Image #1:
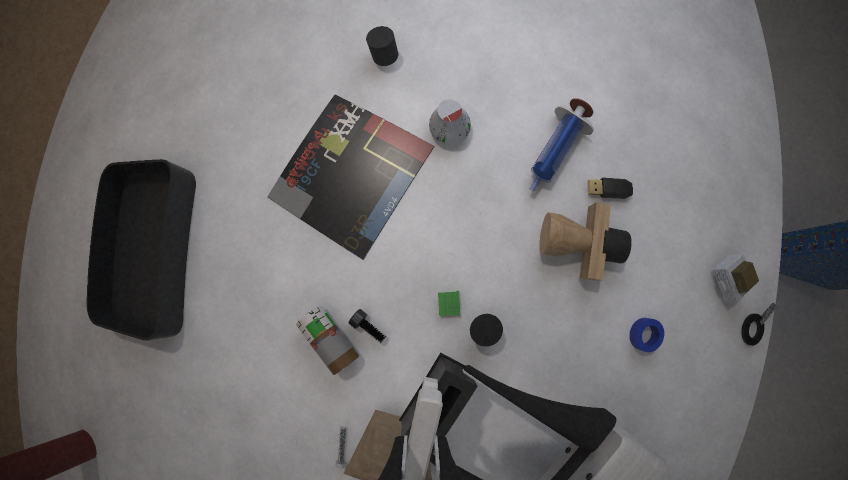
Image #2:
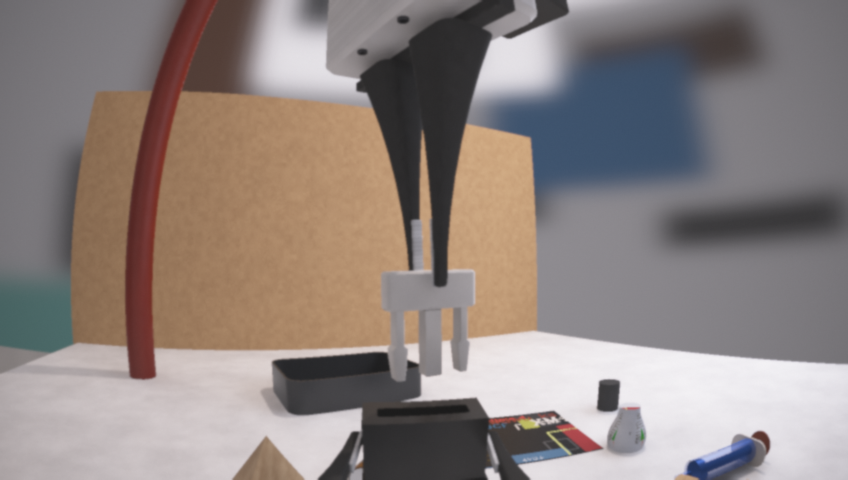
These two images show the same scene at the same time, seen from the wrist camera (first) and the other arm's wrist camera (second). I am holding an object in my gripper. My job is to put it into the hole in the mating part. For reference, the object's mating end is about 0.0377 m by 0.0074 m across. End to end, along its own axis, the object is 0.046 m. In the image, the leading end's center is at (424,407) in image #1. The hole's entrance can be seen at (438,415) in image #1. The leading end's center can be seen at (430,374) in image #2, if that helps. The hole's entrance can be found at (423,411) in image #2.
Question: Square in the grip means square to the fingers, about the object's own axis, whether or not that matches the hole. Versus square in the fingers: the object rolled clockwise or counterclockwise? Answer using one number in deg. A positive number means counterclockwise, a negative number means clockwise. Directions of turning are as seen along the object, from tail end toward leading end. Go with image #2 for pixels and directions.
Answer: -11
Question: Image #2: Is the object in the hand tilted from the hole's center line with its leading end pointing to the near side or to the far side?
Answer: Near side
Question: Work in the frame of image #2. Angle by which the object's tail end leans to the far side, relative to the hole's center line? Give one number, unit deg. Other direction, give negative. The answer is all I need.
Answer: 4
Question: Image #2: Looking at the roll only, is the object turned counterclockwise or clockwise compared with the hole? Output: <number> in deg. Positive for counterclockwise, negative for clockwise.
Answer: 18
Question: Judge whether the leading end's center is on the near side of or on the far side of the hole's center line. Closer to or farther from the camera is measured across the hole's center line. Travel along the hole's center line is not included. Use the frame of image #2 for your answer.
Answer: Far side
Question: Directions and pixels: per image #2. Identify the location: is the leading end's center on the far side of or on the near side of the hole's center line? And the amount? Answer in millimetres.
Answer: 12.7 mm to the far side
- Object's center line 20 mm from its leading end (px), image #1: (423,421)
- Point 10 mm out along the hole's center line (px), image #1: (439,422)
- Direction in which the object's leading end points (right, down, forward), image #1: [0.04, 0.08, 1.00]
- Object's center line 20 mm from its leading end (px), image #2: (429,330)
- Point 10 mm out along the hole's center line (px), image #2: (423,389)
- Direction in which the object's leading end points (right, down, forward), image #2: [0.01, 1.00, -0.05]
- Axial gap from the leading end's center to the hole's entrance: 12.1 mm
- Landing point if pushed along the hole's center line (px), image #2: (430,398)
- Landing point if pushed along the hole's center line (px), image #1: (423,399)
